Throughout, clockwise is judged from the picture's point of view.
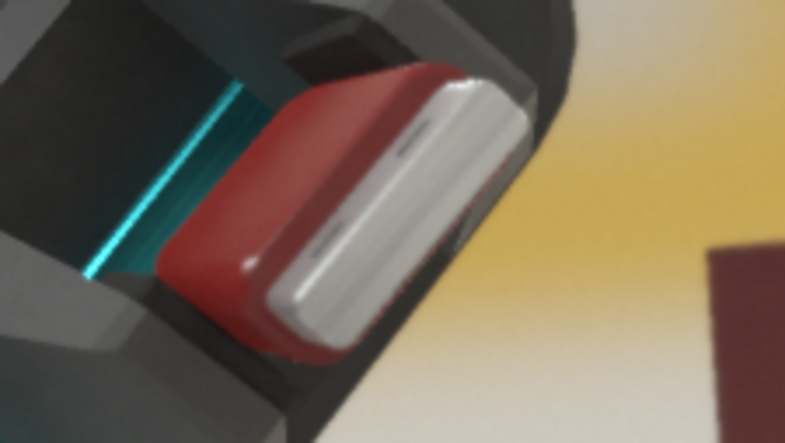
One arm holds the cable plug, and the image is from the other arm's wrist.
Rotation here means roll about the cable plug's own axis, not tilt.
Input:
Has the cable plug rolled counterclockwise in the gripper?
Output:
No
